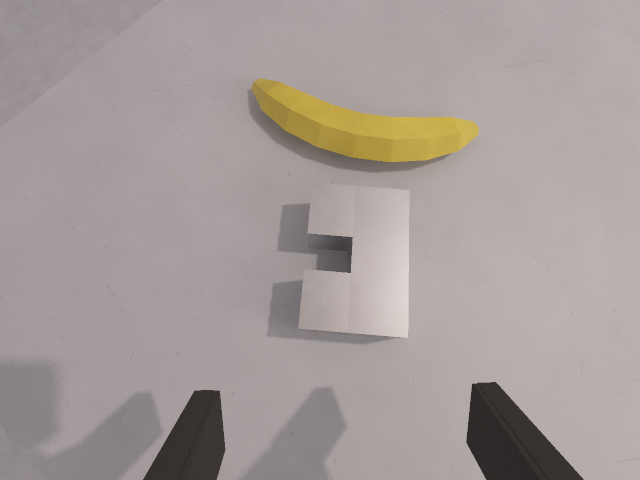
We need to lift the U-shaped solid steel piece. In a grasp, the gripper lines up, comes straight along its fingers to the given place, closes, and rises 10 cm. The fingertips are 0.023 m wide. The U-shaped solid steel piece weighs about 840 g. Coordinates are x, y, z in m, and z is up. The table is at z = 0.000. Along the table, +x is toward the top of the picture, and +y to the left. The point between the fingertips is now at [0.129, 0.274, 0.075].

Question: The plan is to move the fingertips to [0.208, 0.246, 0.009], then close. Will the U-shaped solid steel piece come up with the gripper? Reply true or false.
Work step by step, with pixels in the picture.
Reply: Open fingertips: [312, 246] and [453, 243]
Their height above the table: 0.009 m
Way in: a finger hits the U-shaped solid steel piece at [302, 283].
Answer: false

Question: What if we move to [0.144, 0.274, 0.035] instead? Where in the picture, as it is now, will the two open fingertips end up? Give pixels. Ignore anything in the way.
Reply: [247, 366] and [427, 361]

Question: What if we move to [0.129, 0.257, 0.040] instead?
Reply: [285, 402] and [474, 397]

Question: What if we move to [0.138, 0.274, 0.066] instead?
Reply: [231, 389] and [454, 383]
